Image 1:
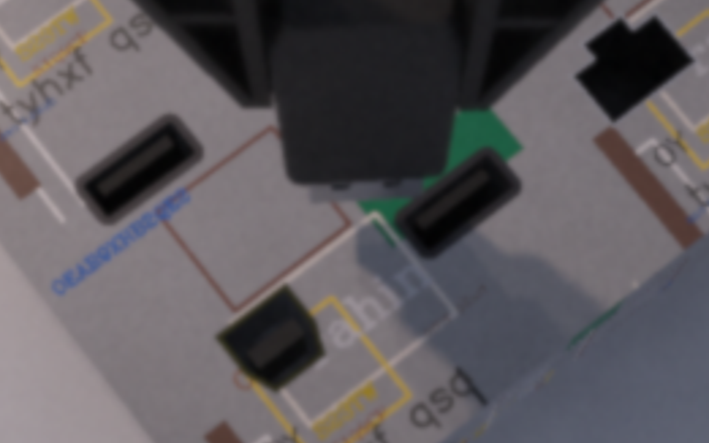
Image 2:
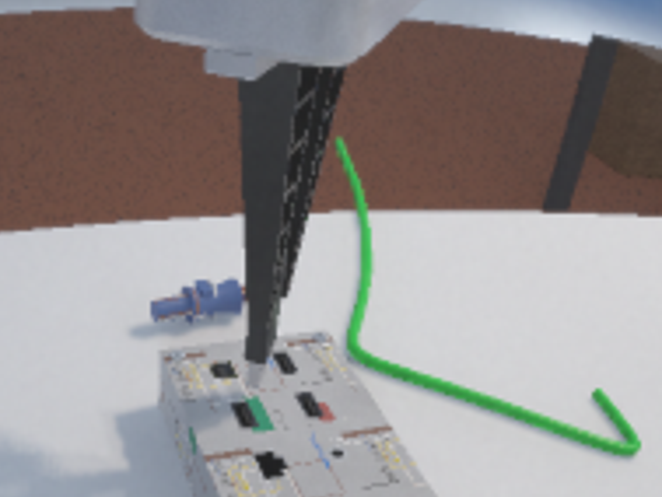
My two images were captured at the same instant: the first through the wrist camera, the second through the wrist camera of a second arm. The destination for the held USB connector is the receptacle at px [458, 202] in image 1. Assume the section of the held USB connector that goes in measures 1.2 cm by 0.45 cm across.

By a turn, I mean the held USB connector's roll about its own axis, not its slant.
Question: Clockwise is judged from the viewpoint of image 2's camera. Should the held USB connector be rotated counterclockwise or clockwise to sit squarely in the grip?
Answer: clockwise
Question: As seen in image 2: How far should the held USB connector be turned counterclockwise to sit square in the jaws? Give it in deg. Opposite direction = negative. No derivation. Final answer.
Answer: -4
